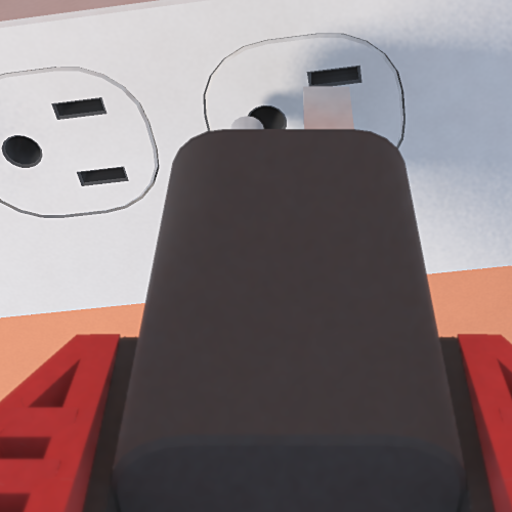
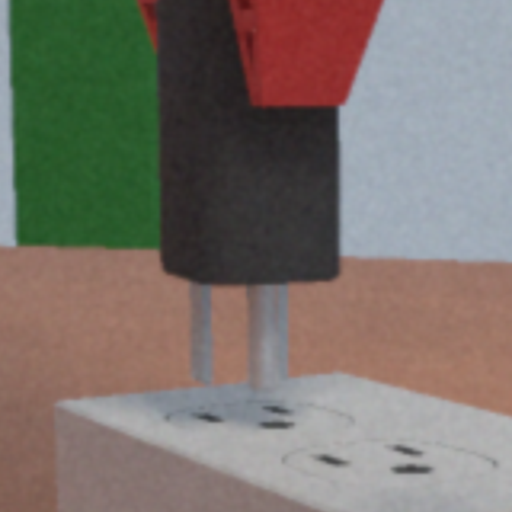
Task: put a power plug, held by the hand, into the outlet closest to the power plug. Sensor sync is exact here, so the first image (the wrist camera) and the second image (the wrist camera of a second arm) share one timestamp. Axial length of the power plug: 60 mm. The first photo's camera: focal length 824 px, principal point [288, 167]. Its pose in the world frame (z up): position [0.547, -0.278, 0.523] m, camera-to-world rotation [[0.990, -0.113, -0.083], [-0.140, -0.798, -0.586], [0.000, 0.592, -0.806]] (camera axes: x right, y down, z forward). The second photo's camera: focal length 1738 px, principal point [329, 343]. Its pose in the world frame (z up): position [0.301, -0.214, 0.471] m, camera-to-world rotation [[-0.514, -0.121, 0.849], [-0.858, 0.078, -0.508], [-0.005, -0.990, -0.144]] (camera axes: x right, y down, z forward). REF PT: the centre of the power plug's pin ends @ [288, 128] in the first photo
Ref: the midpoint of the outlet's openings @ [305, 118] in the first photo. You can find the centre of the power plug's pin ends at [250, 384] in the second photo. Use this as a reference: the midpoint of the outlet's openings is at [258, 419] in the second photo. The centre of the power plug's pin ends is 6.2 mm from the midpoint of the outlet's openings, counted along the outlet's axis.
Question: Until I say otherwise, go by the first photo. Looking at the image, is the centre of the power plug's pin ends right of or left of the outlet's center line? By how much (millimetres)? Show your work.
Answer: Tip at [288, 128], outlet at [305, 118]
Gap along the axis ≈ 6.2 mm
Pushed straight in, it lands at [288, 105]
Its miss has a component of 16.2 px left
Scale that way ≈ 6.72 px/mm
Offset = 16.2 / 6.72 = 2.4 mm
Answer: left, 2.4 mm
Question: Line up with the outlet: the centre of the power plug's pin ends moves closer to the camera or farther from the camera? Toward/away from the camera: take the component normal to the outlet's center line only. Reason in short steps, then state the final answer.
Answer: The first photo: tip at [288, 128], outlet at [305, 118]
The second photo: tip at [250, 384], outlet at [258, 419]
Let g be the gap along the axis, d the offset away from the first photo's camera, and s the offset to the right in the first photo
s ≈ -2.4 mm
In the first photo it looks 1.4 mm out along the axis: 0.54 g + 0.84 d + 0.02 s = 1.4
In the second photo it looks 5.5 mm out along the axis: 0.98 g + 0.07 d + 0.17 s = 5.5
Solving: g = 6.2 mm, d = -2.3 mm
Answer: farther
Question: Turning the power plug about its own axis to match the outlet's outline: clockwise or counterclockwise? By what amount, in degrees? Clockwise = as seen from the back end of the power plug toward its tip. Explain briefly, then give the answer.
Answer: Across its tip, its midline runs from [231, 128] to [346, 128]
Matched to the outlet, that would run from [232, 135] to [346, 121]
So it's rolled about 8° clockwise
Answer: counterclockwise, 8°
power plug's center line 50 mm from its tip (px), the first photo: [288, 425]
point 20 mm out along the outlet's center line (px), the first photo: [307, 201]
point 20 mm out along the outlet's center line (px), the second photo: [257, 294]
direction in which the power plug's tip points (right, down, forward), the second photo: [0.01, 0.99, 0.14]
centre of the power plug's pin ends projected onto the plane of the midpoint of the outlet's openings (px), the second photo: [251, 422]
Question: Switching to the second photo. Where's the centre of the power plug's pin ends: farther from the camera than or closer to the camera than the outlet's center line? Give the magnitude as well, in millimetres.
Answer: closer, 3.1 mm
